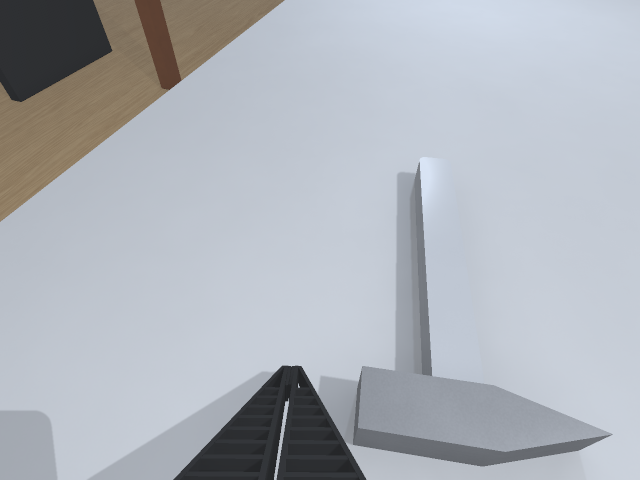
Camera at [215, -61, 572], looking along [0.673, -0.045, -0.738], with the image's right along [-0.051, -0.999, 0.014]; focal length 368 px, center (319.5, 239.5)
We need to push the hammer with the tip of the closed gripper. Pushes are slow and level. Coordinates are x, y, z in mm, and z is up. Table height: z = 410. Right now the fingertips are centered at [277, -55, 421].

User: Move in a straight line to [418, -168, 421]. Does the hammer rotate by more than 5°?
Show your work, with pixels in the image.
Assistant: The push goes from [291, 373] to [456, 164].
In the image, it goes mostly up.
The center of mass is at [448, 396].
The push's line passes left of the center of mass.
Pushing up, left of the center of mass, turns it clockwise.
Answer: Yes
